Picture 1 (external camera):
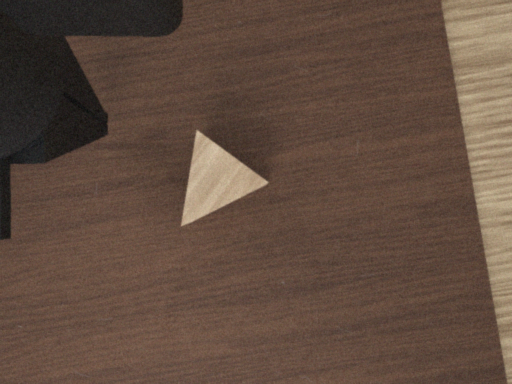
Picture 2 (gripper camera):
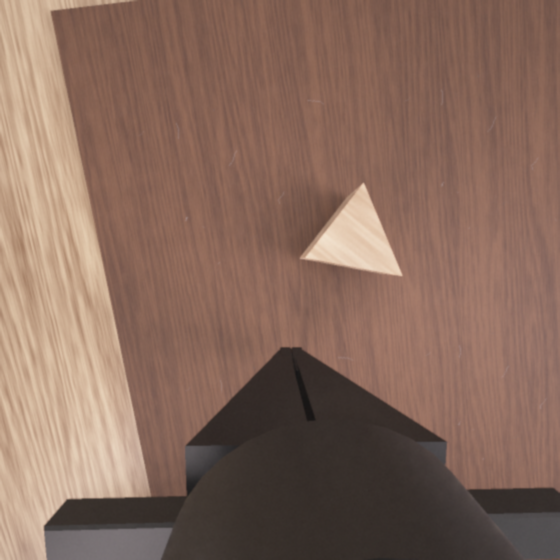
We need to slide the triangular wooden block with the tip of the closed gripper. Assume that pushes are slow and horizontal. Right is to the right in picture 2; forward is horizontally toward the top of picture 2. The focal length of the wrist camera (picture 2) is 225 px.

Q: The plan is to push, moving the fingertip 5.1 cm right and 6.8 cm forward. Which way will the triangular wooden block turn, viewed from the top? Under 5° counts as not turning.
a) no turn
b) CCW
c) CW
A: b

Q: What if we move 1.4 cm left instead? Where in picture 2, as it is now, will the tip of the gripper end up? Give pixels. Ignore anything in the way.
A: (266, 360)

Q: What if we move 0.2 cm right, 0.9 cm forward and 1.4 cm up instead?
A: (296, 355)

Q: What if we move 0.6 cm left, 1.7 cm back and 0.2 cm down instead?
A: (279, 387)
